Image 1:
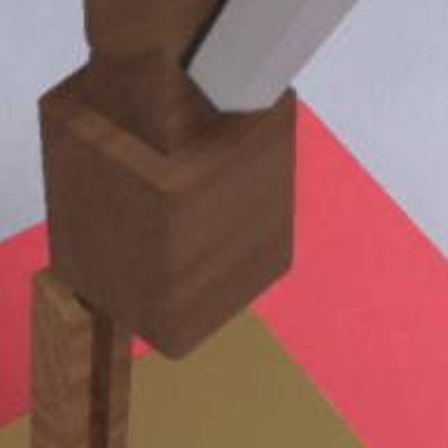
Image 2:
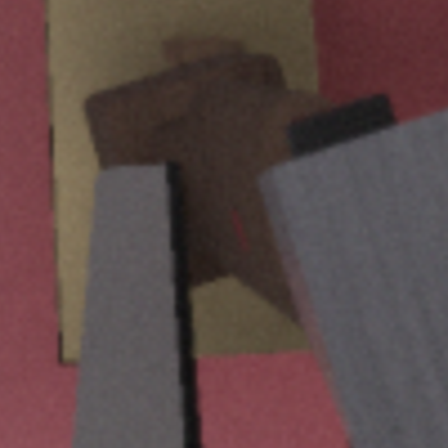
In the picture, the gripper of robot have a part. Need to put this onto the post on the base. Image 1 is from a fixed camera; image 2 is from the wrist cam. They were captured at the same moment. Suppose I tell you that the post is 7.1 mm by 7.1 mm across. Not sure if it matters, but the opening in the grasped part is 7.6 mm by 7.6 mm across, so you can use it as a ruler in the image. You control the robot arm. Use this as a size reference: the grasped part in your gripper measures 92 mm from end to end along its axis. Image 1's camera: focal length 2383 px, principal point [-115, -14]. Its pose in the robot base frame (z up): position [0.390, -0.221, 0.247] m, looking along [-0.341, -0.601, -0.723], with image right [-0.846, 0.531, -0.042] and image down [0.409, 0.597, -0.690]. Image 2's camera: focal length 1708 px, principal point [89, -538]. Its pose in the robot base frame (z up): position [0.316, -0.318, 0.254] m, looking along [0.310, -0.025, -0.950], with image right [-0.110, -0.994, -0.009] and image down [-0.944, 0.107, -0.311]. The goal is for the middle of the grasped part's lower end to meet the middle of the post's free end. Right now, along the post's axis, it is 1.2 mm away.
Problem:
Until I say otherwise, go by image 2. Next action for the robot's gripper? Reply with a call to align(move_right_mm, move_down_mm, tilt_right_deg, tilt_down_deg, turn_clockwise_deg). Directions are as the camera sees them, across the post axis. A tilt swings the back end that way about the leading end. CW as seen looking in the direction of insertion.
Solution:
align(3.3, -7.4, -6, 0, 13)
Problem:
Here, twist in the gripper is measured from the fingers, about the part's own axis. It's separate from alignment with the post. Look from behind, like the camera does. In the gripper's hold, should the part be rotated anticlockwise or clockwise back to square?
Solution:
It should be rotated clockwise by 13.5 degrees.
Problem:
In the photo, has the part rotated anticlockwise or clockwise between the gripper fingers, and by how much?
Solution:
It has rotated 13.5° anticlockwise between the fingers.
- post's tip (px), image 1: [83, 280]
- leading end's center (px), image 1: [170, 268]
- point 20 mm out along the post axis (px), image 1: [87, 143]
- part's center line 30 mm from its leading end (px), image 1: [165, 30]
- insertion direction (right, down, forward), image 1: [0.04, 0.69, 0.72]
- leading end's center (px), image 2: [181, 155]
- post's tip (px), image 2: [211, 77]
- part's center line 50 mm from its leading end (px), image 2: [281, 201]
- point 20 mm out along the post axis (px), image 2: [224, 84]
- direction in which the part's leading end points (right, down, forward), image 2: [-0.10, 0.32, 0.94]
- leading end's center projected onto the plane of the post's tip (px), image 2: [180, 155]
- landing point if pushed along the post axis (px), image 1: [170, 276]
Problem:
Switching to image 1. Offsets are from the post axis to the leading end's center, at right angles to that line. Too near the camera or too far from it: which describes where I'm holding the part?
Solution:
Too far from it.
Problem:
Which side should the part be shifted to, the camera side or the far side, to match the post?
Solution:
The camera side, 1.1 mm.
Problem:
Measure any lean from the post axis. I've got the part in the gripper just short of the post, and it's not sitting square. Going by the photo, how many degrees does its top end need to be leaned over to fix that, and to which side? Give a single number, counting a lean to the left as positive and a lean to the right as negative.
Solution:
-3.5°
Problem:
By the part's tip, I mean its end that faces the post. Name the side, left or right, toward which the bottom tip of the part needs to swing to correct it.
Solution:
left
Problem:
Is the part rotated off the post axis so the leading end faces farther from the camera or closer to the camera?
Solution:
closer
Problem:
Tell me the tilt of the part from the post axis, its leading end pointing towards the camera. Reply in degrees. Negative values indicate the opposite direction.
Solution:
5.0
